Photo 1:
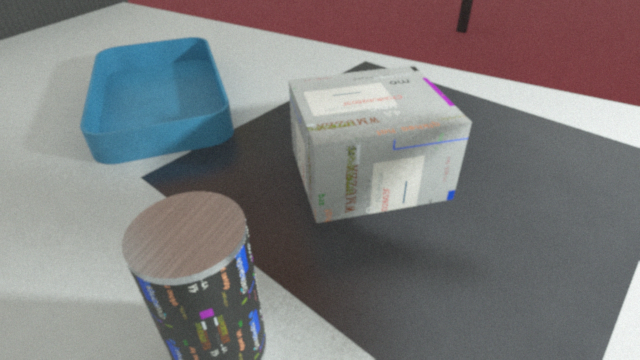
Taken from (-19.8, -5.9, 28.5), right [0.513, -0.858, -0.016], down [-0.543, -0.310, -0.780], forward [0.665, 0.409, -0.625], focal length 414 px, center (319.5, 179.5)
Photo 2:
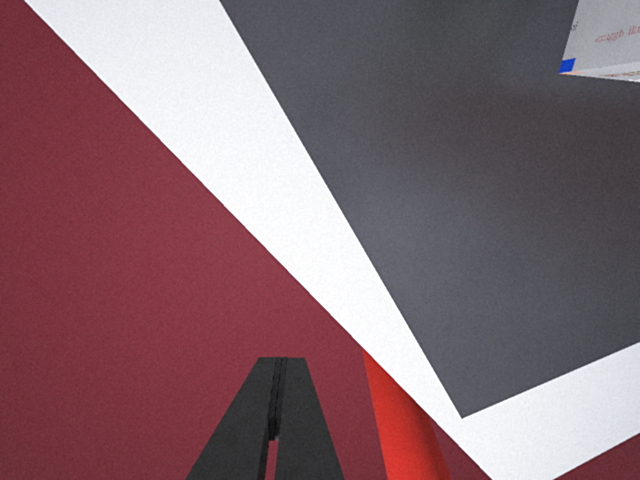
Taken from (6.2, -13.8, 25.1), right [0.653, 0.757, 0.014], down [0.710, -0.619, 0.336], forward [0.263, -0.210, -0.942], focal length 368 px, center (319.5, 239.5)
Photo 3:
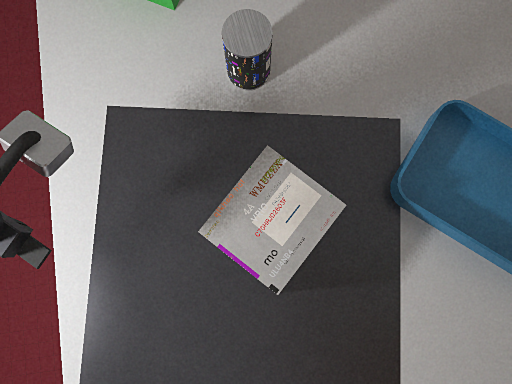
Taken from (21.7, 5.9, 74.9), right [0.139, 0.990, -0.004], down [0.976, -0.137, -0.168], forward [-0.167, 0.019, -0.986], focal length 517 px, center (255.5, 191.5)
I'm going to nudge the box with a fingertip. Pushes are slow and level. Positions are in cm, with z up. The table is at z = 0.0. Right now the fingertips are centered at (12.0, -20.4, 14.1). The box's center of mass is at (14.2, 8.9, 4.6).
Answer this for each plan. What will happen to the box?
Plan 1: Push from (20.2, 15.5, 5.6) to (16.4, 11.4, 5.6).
It slides along with almost no turn.
